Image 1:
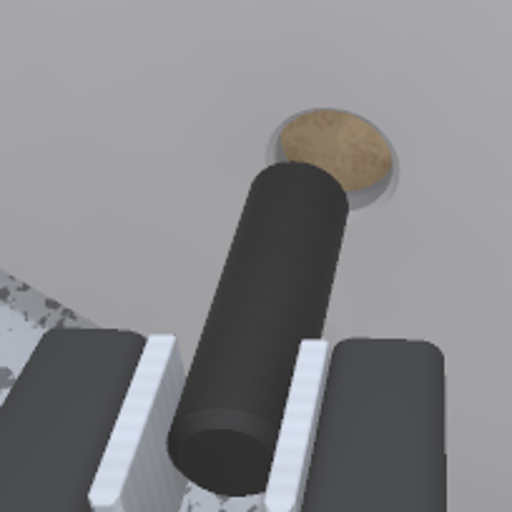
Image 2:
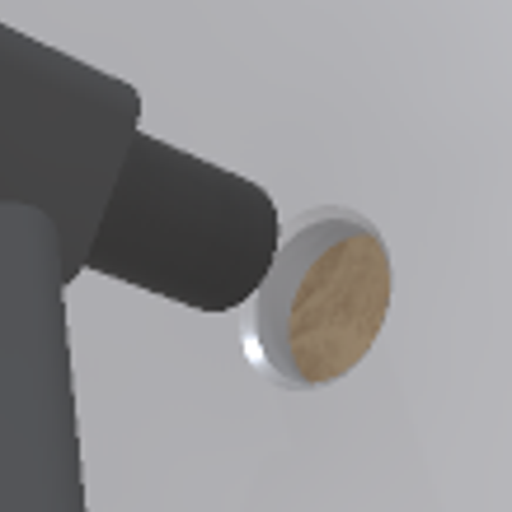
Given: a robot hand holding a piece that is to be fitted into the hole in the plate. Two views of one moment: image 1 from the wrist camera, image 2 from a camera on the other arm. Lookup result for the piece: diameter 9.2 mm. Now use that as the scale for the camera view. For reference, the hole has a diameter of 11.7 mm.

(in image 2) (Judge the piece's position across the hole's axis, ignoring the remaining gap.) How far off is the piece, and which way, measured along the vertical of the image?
1.0 mm toward the top

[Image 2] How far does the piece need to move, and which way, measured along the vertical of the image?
1.0 mm toward the bottom

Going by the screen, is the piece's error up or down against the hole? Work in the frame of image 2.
The error is up on the screen.

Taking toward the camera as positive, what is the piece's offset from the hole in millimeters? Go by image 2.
-2.0 mm

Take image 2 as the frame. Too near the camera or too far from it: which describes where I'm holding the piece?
Too far from it.

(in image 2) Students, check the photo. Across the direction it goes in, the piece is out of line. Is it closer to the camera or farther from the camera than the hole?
Farther
